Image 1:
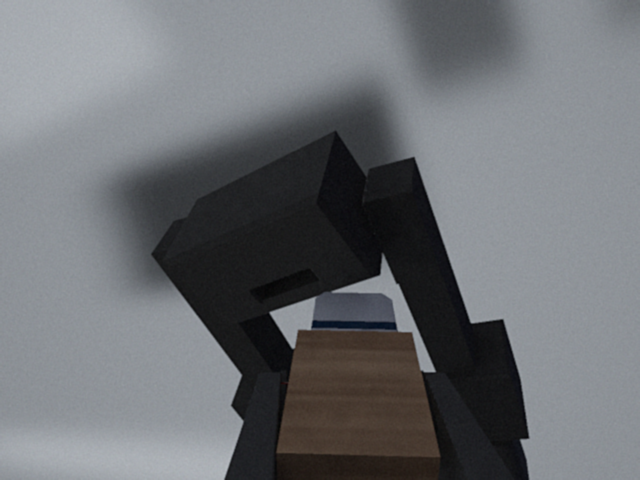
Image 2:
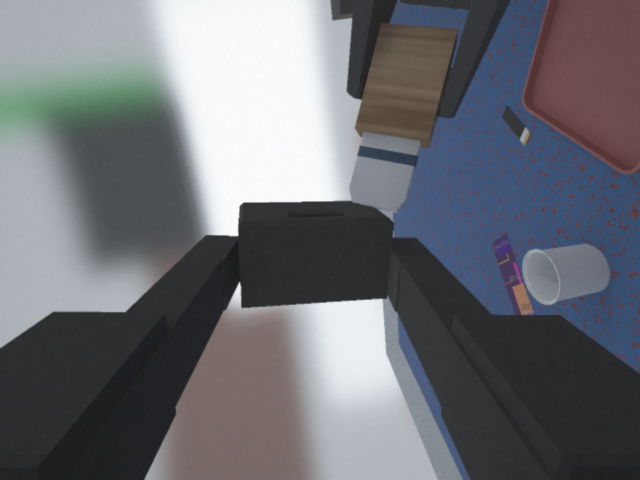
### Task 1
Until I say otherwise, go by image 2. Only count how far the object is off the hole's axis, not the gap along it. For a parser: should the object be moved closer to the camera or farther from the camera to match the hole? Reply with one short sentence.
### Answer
It should be moved farther from the camera.
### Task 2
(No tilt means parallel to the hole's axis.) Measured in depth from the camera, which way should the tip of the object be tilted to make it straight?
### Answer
Away from the camera
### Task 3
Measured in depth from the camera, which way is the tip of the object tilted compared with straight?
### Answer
Toward the camera
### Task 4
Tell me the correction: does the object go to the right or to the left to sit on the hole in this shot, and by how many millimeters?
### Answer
To the left, 20.2 millimeters
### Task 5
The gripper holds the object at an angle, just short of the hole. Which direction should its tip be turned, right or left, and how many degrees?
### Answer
Right, 11 degrees
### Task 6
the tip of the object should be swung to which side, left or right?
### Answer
right
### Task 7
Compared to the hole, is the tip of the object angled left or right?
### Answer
Left.
